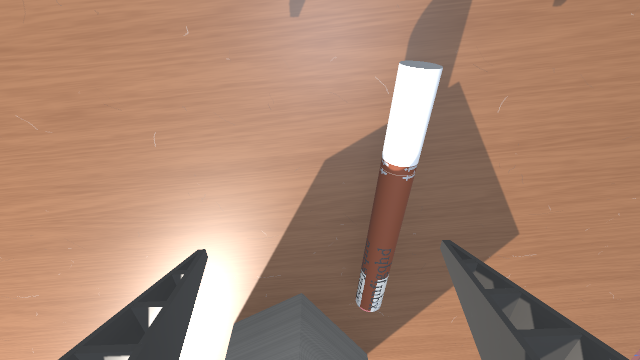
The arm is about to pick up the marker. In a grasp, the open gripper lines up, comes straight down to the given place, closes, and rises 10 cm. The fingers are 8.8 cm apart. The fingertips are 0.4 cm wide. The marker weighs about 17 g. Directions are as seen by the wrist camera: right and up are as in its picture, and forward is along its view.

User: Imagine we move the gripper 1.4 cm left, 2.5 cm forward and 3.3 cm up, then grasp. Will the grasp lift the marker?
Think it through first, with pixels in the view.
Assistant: Open fingertips: (196, 167) and (387, 160)
Their height above the table: 0.6 cm
Way in: a finger hits the marker at (398, 174).
Answer: No

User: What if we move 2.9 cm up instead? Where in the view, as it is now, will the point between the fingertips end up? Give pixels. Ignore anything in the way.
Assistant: (323, 171)

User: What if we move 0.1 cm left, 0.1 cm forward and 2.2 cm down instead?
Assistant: (321, 306)

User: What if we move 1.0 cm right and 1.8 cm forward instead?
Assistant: (345, 239)

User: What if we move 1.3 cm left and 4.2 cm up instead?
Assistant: (288, 137)

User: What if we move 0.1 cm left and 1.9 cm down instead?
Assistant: (319, 299)
